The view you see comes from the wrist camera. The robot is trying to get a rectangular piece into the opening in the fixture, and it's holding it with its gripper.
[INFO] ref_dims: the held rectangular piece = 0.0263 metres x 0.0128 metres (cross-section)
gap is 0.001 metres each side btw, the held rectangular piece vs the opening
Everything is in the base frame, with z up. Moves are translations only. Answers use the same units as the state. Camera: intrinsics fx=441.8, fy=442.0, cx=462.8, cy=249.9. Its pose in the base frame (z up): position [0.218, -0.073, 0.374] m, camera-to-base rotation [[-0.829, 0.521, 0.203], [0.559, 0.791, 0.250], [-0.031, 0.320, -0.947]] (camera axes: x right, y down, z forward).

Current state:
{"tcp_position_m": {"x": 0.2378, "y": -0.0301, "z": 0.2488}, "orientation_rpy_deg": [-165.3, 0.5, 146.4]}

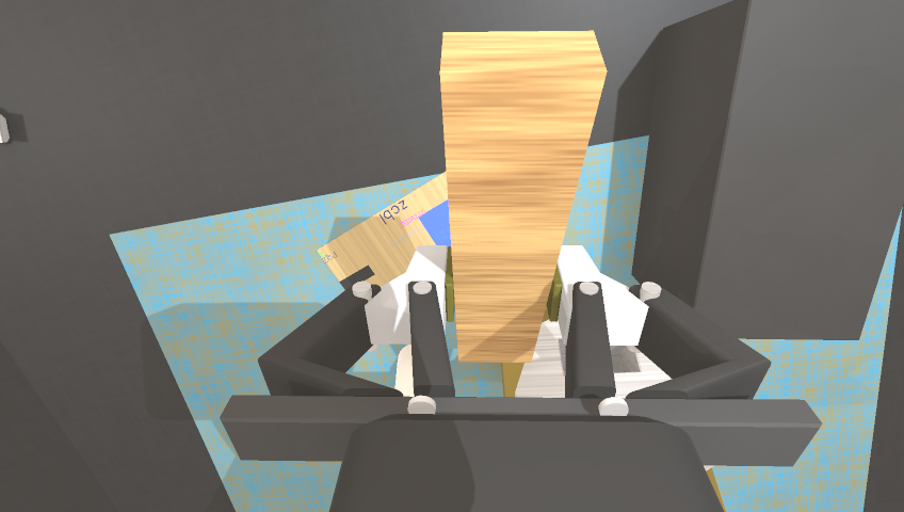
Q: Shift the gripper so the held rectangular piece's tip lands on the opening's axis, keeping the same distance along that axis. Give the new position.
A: {"x": 0.2036, "y": -0.0102, "z": 0.2496}
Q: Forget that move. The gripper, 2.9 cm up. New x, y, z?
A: {"x": 0.2378, "y": -0.0301, "z": 0.2778}
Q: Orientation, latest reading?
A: [-165.3, 0.5, 146.4]
